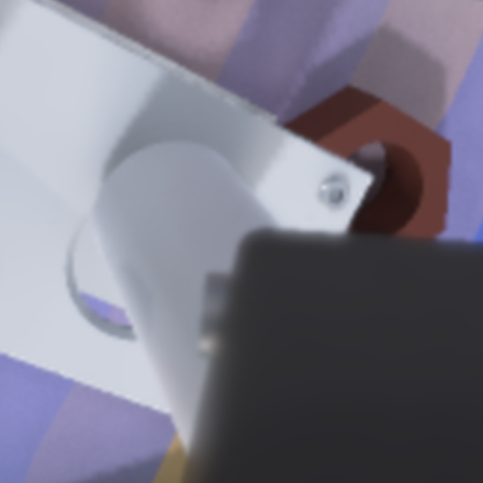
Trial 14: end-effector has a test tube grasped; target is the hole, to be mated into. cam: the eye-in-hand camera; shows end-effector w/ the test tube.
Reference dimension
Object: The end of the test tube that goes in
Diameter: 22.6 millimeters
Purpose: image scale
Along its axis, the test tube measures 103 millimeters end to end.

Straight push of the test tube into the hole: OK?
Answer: No. Swing the test tube's back end 6° toward the top of the picture, pivoting on its tip. Move the test tube 1.9 mm to the left and 8.3 mm toward the bottom of the picture. Then push it straight in.
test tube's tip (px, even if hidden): [168, 210]
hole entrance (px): [152, 259]
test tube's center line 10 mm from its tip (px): [186, 239]
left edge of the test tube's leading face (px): [99, 219]
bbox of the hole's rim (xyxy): [75, 185, 224, 332]
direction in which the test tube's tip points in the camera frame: [-0.36, -0.27, 0.89]
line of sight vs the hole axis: 24°
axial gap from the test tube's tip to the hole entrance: 2.8 mm
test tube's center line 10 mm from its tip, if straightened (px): [185, 232]
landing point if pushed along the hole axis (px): [163, 205]
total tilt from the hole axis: 6°
